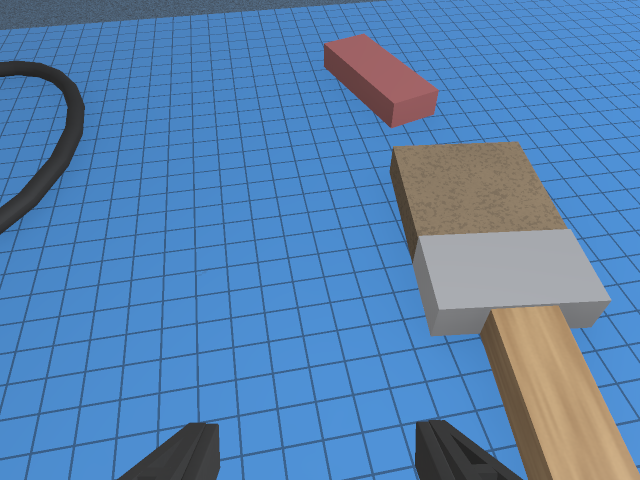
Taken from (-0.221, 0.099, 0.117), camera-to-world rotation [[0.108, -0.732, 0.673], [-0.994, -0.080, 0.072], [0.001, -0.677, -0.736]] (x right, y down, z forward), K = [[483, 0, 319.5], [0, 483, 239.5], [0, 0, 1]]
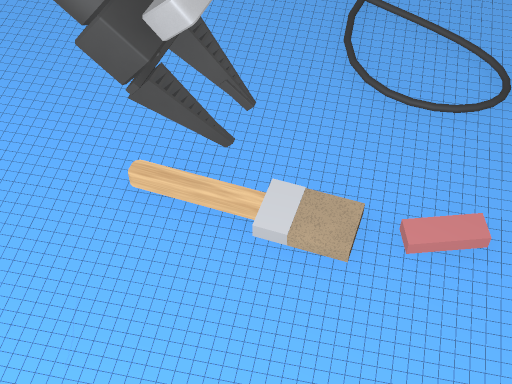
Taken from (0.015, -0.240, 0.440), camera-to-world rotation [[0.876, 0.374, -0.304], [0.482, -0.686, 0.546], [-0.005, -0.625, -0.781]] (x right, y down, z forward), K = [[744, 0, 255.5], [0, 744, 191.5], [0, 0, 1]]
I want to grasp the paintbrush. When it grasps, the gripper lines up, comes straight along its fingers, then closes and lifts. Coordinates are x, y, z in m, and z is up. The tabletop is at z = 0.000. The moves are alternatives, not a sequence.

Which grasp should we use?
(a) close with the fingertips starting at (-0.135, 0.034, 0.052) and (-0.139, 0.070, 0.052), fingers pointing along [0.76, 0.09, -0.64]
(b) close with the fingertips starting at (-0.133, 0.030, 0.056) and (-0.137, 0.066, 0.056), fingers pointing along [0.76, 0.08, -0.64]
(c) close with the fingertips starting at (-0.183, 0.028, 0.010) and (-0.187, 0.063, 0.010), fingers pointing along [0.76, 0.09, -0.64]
(c)

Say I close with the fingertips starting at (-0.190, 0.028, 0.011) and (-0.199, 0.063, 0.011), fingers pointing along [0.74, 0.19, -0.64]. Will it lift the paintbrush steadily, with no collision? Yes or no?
Yes
